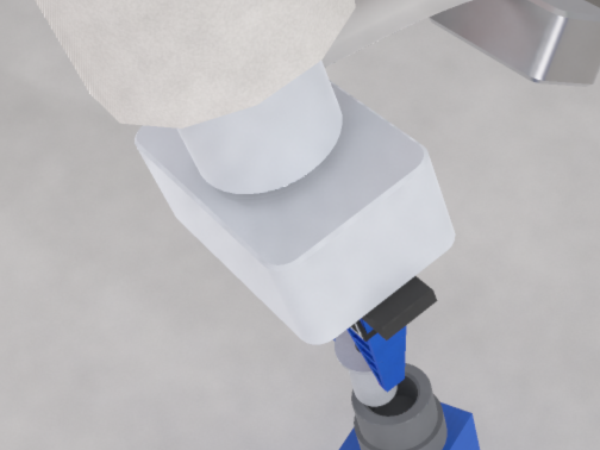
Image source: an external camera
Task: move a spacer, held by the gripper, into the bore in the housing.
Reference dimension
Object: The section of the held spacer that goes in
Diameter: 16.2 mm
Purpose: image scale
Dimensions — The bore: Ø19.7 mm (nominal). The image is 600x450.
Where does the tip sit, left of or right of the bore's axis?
Left

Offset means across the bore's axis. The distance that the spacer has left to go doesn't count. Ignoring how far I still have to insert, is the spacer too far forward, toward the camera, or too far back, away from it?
It's too far back.

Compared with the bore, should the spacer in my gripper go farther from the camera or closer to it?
It should go closer to the camera.

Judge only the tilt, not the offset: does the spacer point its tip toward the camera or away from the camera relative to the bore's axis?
Away

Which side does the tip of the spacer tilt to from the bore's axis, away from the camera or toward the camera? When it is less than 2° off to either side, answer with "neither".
Away
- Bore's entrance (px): (391, 393)
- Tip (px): (375, 386)
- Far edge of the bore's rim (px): (385, 373)
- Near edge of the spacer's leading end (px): (380, 405)
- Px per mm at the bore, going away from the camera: 2.1
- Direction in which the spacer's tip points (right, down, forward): [0.17, 0.53, 0.83]
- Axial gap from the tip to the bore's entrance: 1.8 mm
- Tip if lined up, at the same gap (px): (390, 390)
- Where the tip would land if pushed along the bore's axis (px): (376, 389)
